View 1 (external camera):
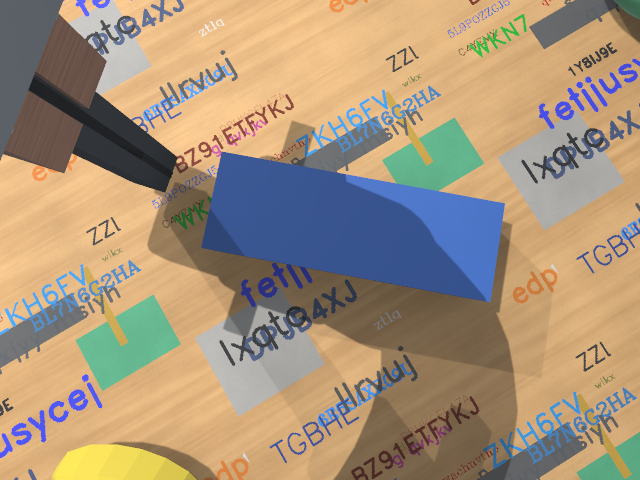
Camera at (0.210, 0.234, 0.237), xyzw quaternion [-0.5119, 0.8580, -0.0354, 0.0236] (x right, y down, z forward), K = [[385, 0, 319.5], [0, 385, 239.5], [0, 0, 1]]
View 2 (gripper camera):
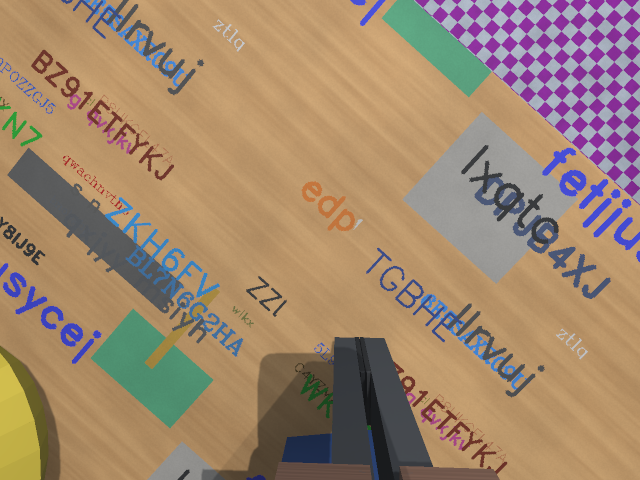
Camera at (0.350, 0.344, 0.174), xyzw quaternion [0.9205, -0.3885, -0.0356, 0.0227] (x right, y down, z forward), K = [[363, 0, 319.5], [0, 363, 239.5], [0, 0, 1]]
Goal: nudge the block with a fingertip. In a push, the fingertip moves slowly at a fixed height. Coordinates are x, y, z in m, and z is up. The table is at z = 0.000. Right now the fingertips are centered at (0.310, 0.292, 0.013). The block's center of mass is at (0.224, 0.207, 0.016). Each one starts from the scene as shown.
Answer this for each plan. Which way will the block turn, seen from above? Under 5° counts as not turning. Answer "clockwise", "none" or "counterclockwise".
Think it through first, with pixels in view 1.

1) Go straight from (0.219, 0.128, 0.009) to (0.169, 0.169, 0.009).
Center of mass: (351, 228)
Path: (469, 175) to (452, 282)
Looking along the push, its line passes 0.064 m left of the center of mass.
Pushing on the left turns it clockwise.
Answer: clockwise

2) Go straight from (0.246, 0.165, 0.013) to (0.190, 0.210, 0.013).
Center of mass: (351, 228)
Path: (394, 163) to (373, 283)
Looking along the push, its line passes 0.019 m left of the center of mass.
Pushing on the left turns it clockwise.
Answer: clockwise

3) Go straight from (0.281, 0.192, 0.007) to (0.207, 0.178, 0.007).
Center of mass: (351, 228)
Path: (326, 137) to (405, 232)
Looking along the push, its line passes 0.025 m left of the center of mass.
Pushing on the left turns it clockwise.
Answer: clockwise

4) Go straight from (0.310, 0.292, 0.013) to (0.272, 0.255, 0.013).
Center of mass: (351, 228)
Path: (156, 170) to (239, 196)
Looking along the push, its line passes 0.001 m right of the center of mass.
That leaves almost no lever to turn it.
Answer: none

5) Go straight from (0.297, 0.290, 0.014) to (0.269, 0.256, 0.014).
Center of mass: (351, 228)
Path: (168, 188) to (240, 201)
Looking along the push, its line passes 0.004 m left of the center of mass.
That leaves almost no lever to turn it.
Answer: none
